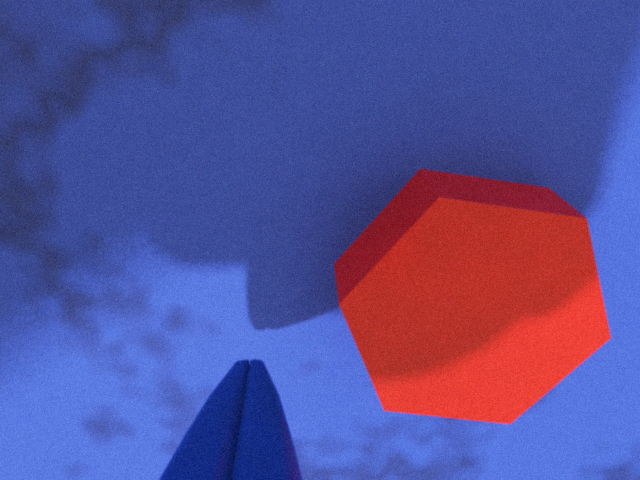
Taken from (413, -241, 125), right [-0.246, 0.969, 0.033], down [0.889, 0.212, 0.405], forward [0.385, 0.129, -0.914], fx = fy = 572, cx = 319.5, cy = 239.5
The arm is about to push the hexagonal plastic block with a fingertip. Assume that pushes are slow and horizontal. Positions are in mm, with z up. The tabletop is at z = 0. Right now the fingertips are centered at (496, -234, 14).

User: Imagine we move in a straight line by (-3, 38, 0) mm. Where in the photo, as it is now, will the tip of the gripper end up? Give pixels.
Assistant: (407, 384)

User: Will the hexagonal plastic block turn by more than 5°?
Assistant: Yes.

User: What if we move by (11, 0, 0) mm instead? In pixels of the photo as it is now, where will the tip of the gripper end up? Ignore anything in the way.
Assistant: (241, 403)
